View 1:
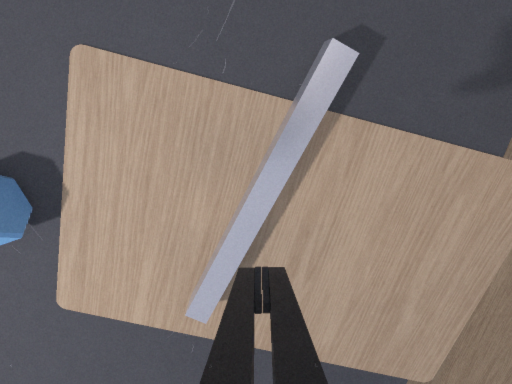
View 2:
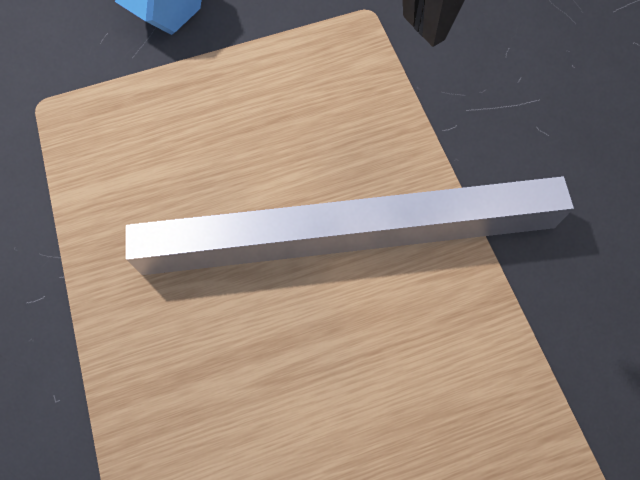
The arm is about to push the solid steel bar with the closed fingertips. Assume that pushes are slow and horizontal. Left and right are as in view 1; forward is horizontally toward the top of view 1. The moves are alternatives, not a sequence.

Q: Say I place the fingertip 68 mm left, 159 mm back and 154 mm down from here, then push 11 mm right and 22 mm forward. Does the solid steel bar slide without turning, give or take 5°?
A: Yes

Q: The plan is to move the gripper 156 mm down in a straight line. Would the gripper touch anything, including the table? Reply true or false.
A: true
